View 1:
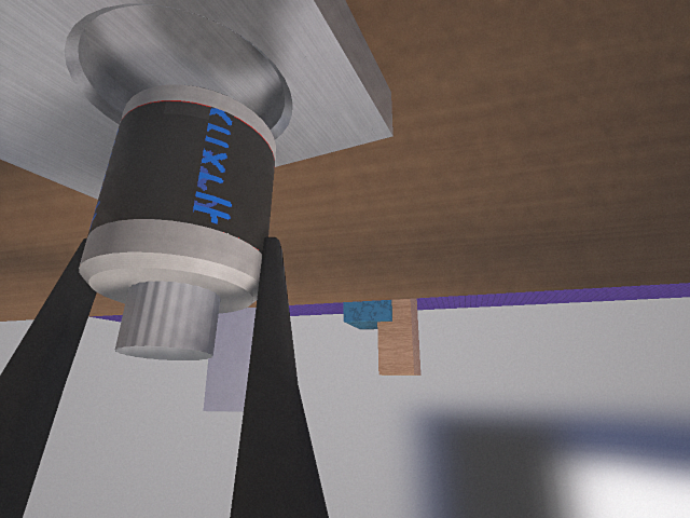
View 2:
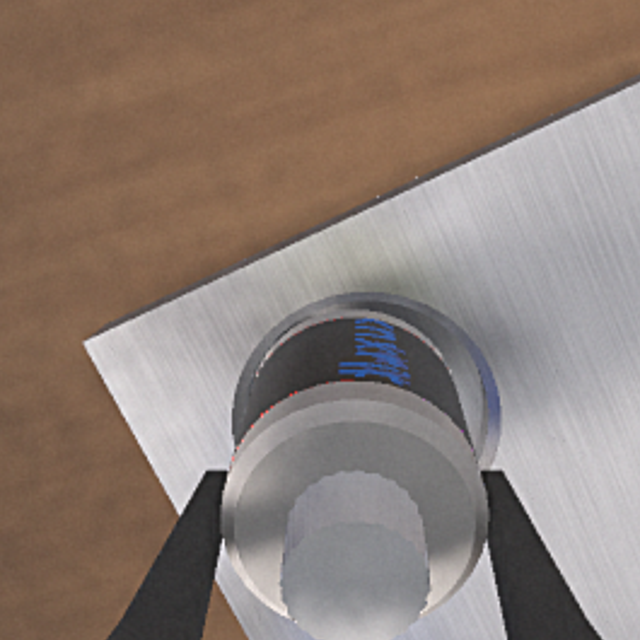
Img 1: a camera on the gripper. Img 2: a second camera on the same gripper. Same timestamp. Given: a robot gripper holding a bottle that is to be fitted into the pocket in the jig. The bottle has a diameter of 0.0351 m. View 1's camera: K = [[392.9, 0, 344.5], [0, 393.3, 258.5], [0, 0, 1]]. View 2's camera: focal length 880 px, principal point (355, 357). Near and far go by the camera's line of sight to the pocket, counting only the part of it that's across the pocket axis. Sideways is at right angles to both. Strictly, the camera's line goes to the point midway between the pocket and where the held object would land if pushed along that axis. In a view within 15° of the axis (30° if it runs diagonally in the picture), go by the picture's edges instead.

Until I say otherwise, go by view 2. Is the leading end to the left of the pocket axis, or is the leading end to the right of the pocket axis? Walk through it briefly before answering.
Leading end at (353, 403), pocket at (366, 424)
Gap along the axis ≈ 6.0 mm
Pushed straight in, it lands at (353, 393)
Its miss has a component of 12.1 px to the left
Scale that way ≈ 5.55 px/mm
Offset = 12.1 / 5.55 = 2.2 mm
Answer: left
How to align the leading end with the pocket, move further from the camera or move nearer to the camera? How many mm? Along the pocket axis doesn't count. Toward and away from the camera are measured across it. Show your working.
View 2: leading end at (353, 403), pocket at (366, 424)
View 1: leading end at (204, 134), pocket at (189, 98)
Let g be the gap along the axis, d the offset away from view 2's camera, and s the offset to the right in view 2
s ≈ -2.2 mm
In view 2 it looks -3.7 mm out along the axis: 0.33 g + 0.94 d + 0.02 s = -3.7
In view 1 it looks 7.4 mm out along the axis: 0.8 g - 0.53 d + 0.27 s = 7.4
Solving: g = 6.0 mm, d = -6.0 mm
Answer: further, 6.0 mm
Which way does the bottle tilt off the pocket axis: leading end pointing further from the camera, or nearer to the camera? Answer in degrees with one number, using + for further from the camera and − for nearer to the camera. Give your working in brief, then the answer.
Leading end at (353, 403)
50 mm back along its center line: (355, 570)
If it were straight, that would be at (353, 534)
The difference has a component of 36.7 px further from the camera
At about 7.66 px/mm, that's 36.7 / 7.66 = 4.8 mm
Its tail end leans asin(4.8 / 50) = 6° that way, so its leading end points nearer to the camera
Answer: -6
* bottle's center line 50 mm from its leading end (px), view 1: (168, 337)
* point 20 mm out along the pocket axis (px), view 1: (178, 173)
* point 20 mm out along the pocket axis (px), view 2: (368, 466)
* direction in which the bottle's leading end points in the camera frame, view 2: [0.00, -0.35, 0.94]
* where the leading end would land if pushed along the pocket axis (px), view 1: (207, 114)
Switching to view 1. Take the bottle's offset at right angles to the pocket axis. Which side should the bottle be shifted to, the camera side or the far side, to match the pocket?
The camera side, 4.5 mm.
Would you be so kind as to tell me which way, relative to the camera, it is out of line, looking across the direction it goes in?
Away from the camera
